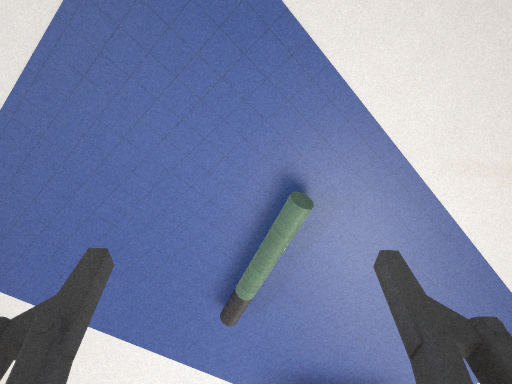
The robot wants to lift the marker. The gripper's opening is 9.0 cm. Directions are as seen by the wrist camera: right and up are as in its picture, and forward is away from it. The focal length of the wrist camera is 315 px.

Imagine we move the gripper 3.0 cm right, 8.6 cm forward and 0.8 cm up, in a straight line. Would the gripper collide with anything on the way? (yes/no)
no

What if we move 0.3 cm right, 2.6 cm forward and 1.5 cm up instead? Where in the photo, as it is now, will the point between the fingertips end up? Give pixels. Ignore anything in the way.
(253, 210)

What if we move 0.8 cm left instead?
(221, 258)

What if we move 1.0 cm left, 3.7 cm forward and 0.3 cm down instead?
(226, 247)

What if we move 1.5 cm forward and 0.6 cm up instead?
(246, 235)

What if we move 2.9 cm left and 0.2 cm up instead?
(161, 251)

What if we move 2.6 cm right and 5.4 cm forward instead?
(299, 236)
